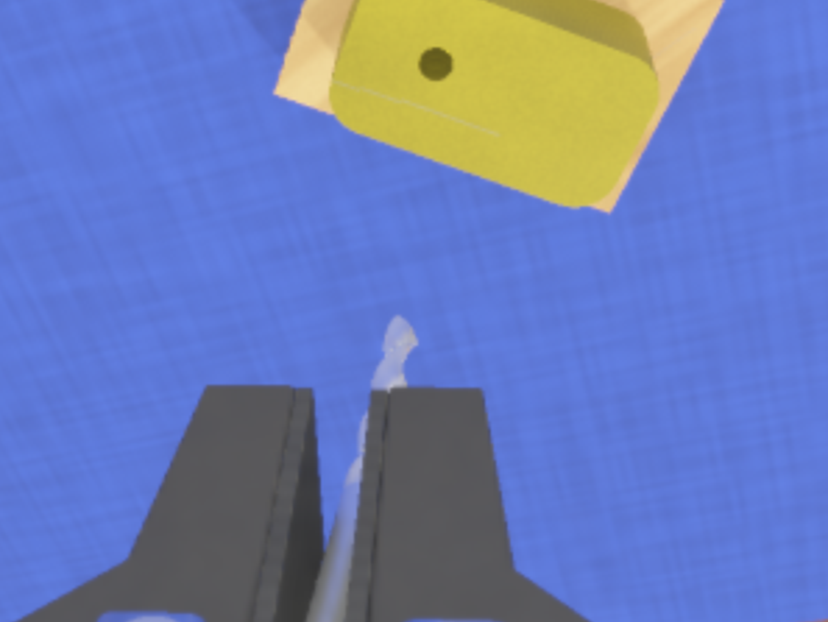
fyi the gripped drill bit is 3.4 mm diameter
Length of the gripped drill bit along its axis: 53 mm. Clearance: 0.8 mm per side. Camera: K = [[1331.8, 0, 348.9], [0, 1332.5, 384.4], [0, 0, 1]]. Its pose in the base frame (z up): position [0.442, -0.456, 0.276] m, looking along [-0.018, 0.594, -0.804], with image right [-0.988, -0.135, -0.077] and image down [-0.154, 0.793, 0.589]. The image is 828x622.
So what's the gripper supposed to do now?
Swing the gripped drill bit's back end 5 degrees right and 4 degrees farther from the camera, pivoting on its leading end. Move the gripped drill bit 1.5 mm right. Then push it straight in.
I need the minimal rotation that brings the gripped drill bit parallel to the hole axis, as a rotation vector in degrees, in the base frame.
[-4, -5, 0]
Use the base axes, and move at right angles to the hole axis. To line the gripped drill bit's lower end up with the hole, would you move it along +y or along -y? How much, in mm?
0.6 mm -y
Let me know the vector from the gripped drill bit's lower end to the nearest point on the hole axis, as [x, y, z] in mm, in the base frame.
[-1.5, -0.6, 0.0]
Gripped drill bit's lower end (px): (404, 328)
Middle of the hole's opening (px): (435, 64)
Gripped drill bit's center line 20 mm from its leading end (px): (376, 437)
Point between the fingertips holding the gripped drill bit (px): (348, 504)
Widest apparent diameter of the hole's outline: 35 px
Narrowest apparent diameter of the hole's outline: 33 px
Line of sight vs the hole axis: 23 degrees
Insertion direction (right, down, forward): [0.08, -0.59, 0.80]
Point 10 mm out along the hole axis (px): (434, 93)
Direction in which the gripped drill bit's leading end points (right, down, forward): [0.16, -0.52, 0.84]
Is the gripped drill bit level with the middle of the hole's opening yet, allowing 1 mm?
No
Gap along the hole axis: 67.0 mm
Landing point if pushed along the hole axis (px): (424, 67)
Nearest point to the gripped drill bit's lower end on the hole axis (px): (419, 326)
